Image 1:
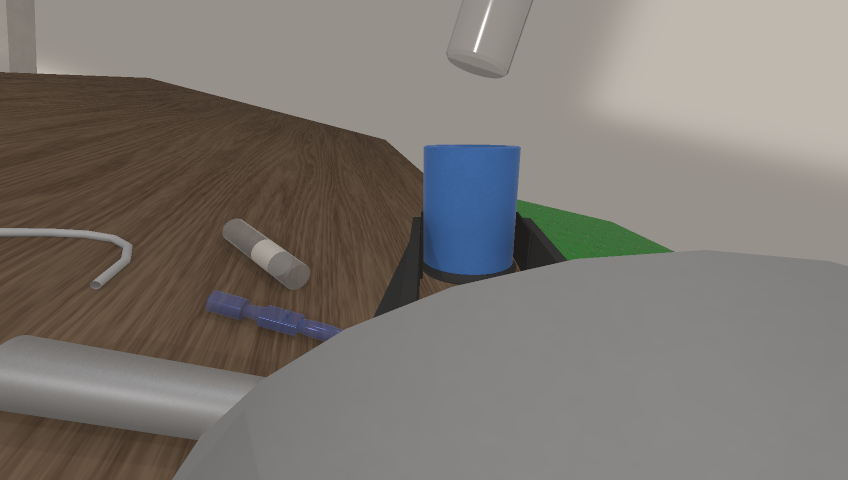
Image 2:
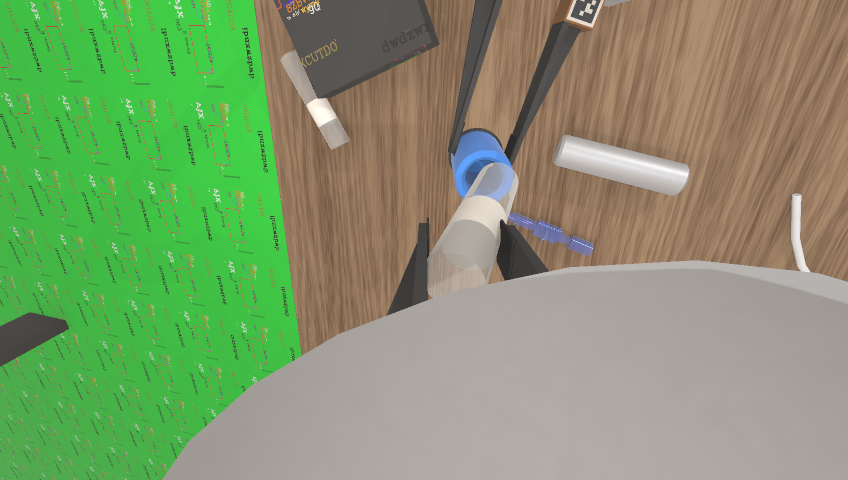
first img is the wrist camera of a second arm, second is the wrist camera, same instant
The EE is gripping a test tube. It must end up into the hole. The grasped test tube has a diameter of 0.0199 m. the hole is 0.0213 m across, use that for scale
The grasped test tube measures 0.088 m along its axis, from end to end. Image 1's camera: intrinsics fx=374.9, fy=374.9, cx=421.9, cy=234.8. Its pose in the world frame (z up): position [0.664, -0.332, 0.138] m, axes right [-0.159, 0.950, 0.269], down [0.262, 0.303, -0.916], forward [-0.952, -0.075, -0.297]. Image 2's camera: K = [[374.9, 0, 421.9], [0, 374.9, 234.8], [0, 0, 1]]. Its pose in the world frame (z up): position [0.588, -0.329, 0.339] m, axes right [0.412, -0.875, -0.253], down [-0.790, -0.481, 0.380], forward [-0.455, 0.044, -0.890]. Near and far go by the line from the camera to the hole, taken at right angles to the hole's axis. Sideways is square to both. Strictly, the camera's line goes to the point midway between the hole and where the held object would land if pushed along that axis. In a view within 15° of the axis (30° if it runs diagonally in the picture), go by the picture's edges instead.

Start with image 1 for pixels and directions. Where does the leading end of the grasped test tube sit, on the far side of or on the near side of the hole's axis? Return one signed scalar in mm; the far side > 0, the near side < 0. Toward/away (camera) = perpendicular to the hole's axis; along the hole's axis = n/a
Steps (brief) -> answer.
Image 1: tip at (475, 66), hole at (471, 145)
Image 2: tip at (497, 181), hole at (484, 179)
Let g be the gap along the axis, d the offset away from image 1's camera, and s the offset to the right in image 1
s ≈ 0.4 mm
In image 1 it looks 23.2 mm out along the axis: 1.0 g + 0.03 d = 23.2
In image 2 it looks 5.8 mm across the axis (right is positive): -0.72 d - 0.7 s = 5.8
Solving: g = 23.5 mm, d = -8.4 mm
Answer: -8.4

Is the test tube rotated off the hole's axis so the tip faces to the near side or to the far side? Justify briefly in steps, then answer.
Tip at (475, 66)
10 mm back along its center line: (487, 32)
If it were straight, that would be at (477, 30)
The difference has a component of 0.9 px to the far side
At about 0.87 px/mm, that's 0.9 / 0.87 = 1.0 mm
Its rear end leans asin(1.0 / 10) = 6° that way, so its tip points to the near side
Answer: Near side

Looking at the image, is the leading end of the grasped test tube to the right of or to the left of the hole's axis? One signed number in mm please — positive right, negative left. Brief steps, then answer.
Tip at (475, 66), hole at (471, 145)
Gap along the axis ≈ 23.5 mm
Pushed straight in, it lands at (472, 146)
Its miss has a component of 1.1 px right
Scale that way ≈ 3.06 px/mm
Offset = 1.1 / 3.06 = 0.4 mm
Answer: 0.4
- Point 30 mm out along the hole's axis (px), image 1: (475, 49)
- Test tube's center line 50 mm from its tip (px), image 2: (477, 225)
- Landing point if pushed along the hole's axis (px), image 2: (490, 165)
